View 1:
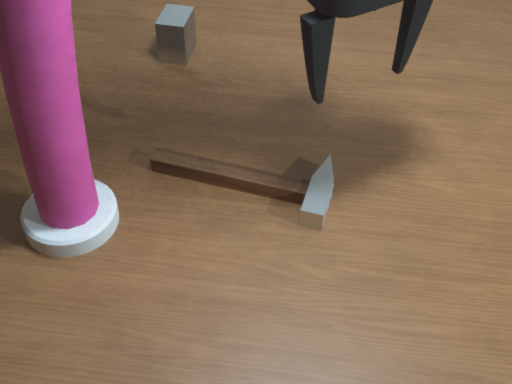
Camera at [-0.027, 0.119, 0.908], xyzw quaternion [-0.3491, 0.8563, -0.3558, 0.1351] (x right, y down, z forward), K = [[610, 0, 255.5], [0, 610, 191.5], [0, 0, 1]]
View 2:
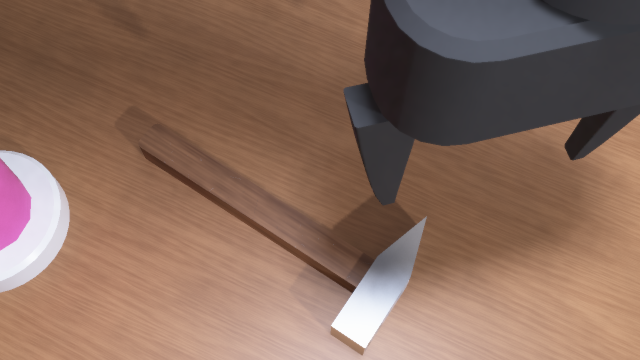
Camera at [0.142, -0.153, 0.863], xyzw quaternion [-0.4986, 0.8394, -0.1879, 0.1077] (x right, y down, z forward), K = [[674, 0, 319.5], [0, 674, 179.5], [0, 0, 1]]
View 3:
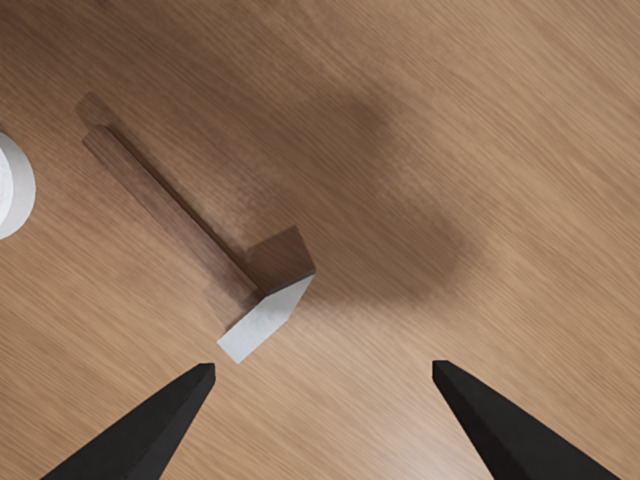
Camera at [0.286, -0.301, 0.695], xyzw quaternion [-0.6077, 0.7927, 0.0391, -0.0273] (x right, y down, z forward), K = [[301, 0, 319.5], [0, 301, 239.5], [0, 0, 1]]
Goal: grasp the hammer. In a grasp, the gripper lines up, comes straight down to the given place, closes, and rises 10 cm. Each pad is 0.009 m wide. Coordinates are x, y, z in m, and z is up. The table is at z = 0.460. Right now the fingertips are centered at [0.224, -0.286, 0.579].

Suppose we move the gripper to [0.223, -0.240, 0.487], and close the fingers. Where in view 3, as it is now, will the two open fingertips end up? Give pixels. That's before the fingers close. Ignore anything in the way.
[199, 319] and [321, 318]

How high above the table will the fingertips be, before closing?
0.027 m

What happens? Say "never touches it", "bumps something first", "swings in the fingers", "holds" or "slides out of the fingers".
never touches it

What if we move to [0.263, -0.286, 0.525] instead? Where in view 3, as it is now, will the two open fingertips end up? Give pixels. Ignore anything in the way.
[228, 258] and [381, 256]

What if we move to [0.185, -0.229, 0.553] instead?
[149, 443] and [321, 441]

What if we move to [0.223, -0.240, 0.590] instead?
[87, 420] and [321, 418]

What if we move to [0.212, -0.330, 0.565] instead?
[328, 355] and [522, 353]
